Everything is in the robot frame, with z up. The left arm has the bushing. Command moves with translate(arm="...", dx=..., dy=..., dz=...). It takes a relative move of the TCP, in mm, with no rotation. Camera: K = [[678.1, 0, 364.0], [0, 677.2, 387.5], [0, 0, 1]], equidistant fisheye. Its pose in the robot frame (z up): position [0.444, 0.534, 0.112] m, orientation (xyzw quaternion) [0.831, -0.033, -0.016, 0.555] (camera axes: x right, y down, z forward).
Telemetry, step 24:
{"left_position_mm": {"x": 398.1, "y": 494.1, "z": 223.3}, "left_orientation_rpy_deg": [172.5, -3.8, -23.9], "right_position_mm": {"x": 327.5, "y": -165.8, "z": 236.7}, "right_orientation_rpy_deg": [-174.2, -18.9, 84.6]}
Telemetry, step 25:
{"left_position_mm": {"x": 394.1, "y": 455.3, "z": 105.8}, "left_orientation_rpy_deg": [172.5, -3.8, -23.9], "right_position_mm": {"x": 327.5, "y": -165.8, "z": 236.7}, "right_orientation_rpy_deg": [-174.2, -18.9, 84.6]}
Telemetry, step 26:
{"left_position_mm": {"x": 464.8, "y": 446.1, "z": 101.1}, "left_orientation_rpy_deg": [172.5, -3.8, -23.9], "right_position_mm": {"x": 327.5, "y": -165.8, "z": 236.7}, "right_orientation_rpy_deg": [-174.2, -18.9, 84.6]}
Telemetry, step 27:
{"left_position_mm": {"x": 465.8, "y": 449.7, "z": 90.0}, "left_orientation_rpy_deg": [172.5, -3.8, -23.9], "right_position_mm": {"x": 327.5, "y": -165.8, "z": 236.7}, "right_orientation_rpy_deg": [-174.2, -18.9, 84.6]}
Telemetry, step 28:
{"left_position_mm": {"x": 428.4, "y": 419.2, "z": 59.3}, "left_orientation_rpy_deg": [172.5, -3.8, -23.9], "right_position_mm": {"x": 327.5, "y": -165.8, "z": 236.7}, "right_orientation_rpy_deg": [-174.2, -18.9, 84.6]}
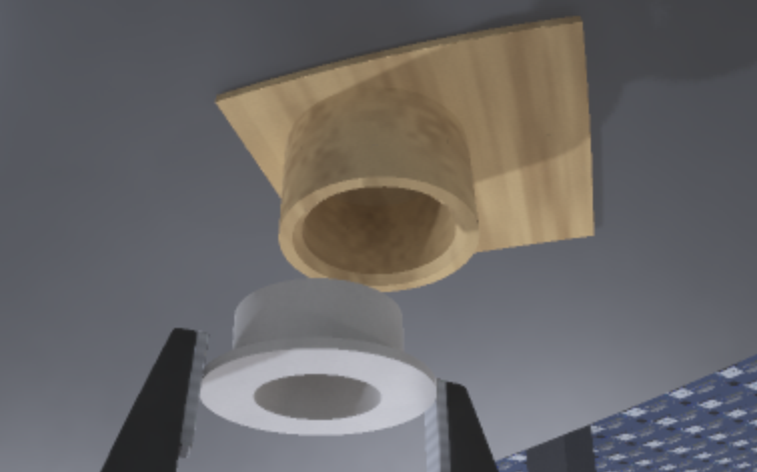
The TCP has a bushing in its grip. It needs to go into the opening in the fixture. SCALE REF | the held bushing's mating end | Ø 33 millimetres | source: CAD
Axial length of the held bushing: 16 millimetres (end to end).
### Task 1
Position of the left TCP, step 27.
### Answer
{"x": 465.8, "y": 449.7, "z": 90.0}

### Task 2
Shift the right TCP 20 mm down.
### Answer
translate(arm="right", dx=0.0, dy=0.0, dz=-20.0)

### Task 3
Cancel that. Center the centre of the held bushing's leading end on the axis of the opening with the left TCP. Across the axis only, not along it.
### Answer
translate(arm="left", dx=12.1, dy=-4.6, dz=0.0)
